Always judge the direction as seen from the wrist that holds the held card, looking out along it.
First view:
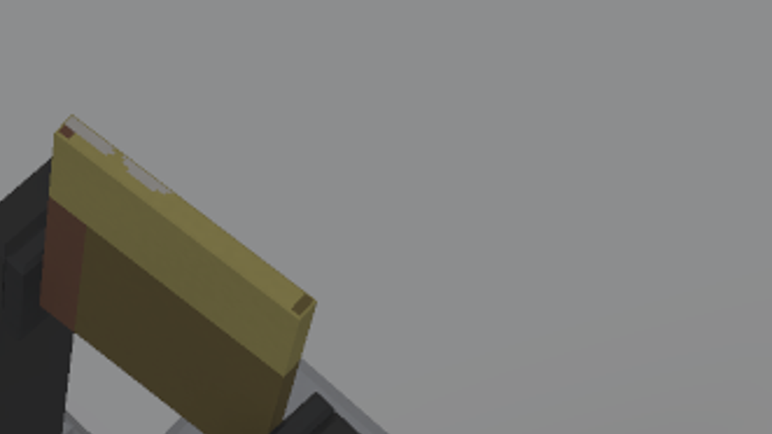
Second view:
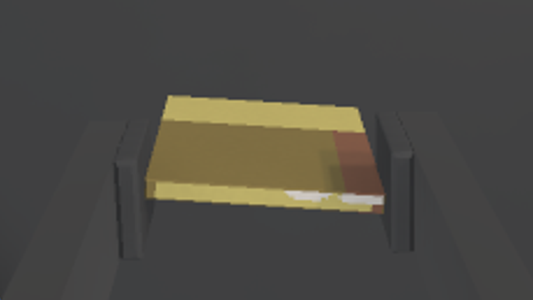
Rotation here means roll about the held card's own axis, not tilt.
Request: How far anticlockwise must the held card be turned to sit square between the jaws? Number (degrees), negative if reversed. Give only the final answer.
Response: +5.6
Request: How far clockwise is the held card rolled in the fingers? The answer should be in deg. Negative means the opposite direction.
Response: +5.6
